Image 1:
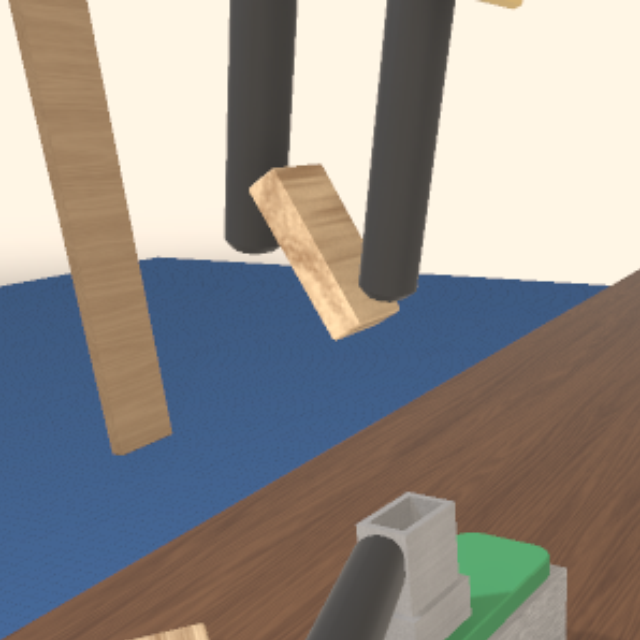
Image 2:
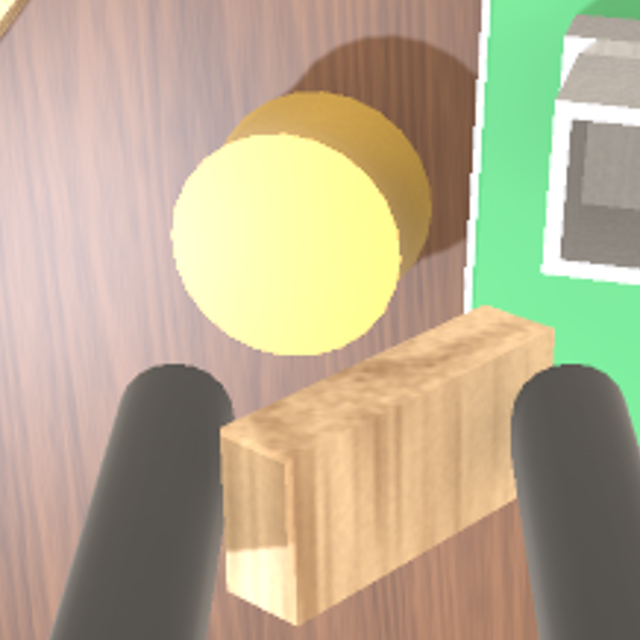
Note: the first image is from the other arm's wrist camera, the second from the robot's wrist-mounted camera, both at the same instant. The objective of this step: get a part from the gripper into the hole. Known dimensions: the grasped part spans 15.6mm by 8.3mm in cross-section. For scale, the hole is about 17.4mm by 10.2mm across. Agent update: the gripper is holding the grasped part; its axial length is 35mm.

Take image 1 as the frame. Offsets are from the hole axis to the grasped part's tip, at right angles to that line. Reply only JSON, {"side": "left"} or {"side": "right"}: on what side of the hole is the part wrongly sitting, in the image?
{"side": "left"}

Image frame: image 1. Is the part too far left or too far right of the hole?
left

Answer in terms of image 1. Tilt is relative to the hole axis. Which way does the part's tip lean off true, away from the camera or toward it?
Toward

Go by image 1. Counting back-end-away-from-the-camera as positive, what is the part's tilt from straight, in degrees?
17 degrees

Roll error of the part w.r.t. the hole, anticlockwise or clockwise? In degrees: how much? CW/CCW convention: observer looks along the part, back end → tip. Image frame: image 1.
Anticlockwise, 2°

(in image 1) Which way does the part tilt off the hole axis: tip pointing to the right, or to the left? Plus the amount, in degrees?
Right, 25°

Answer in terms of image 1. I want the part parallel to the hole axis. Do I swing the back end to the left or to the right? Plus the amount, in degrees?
Right, 25°

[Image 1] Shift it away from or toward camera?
Away

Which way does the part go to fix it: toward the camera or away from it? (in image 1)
Away from the camera, 1.6 mm.
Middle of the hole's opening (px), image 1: (406, 512)
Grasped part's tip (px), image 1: (368, 325)
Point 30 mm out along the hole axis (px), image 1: (397, 394)
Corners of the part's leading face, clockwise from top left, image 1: (336, 340), (360, 325), (398, 311), (375, 325)
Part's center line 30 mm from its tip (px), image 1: (297, 196)
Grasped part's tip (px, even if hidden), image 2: (519, 390)
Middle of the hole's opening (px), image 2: (608, 195)
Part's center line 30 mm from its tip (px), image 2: (297, 507)
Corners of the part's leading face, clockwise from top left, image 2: (490, 308), (553, 329), (549, 471), (488, 447)
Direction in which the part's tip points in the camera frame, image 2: [0.68, -0.29, 0.68]
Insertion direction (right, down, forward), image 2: [0.22, -0.37, 0.90]
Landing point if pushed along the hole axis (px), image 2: (580, 227)
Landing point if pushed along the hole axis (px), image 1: (385, 517)

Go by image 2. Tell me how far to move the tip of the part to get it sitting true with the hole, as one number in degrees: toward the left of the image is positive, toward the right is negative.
28°

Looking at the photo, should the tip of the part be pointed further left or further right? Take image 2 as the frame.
It should be pointed further left.
